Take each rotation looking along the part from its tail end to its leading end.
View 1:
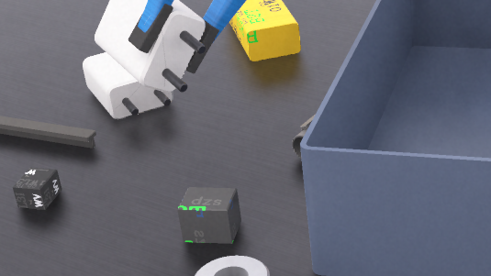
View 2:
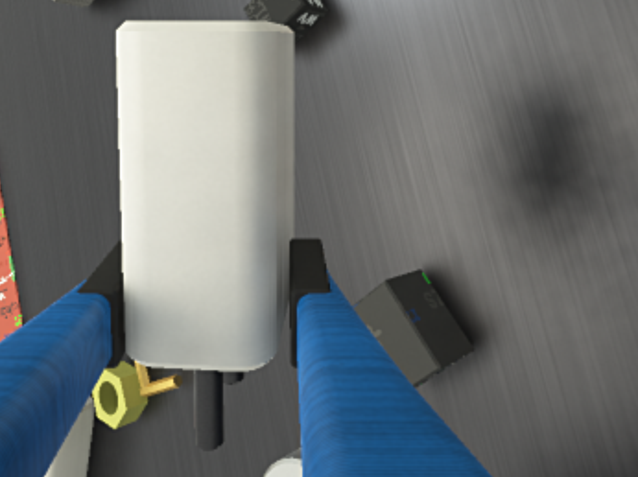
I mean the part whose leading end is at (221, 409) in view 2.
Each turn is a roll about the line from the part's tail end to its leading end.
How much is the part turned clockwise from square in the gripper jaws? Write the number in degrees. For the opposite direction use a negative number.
6
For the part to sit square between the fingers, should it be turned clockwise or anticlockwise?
anticlockwise
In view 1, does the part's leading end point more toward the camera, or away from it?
toward
